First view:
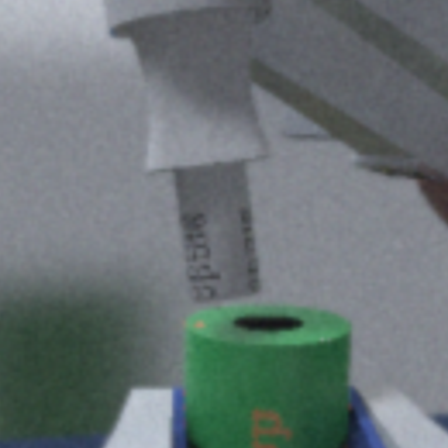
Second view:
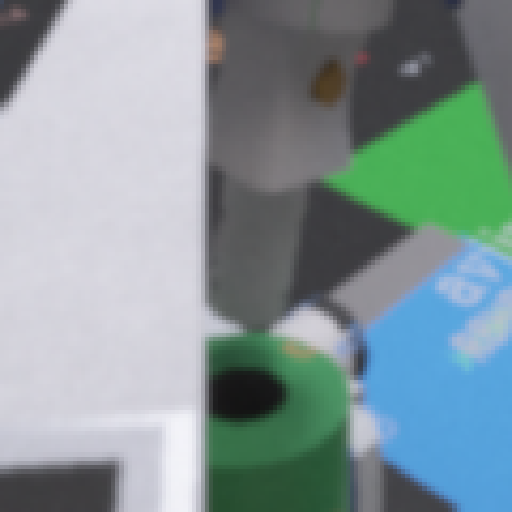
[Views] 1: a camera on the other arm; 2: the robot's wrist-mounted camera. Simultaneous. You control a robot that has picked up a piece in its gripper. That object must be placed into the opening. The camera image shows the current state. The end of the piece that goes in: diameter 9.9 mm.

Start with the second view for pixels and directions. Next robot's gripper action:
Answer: Tilt the piece's tail end 10° to the left, pivoting on its leading end. Move the piece 9 mm nearer to the camera. Then slide it straight in.
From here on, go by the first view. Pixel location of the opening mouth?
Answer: (268, 322)
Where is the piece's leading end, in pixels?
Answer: (226, 296)
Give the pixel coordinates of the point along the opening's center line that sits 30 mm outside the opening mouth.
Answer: (272, 112)
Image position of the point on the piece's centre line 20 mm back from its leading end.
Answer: (207, 150)
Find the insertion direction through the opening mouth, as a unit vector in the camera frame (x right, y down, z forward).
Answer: [-0.02, 0.98, 0.22]
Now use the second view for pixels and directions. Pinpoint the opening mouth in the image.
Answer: (242, 393)
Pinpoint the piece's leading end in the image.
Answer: (244, 305)
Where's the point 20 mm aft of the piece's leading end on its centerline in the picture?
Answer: (274, 139)
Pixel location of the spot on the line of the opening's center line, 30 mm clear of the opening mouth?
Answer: (242, 127)
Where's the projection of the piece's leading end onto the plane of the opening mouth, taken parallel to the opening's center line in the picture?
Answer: (244, 349)
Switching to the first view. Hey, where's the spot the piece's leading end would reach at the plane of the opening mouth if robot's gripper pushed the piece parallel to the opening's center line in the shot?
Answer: (225, 333)
